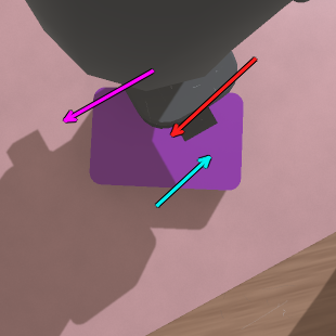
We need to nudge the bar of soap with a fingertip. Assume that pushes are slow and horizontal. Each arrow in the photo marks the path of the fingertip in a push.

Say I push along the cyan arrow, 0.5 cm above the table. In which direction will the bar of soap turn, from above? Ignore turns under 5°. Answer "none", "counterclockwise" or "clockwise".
counterclockwise
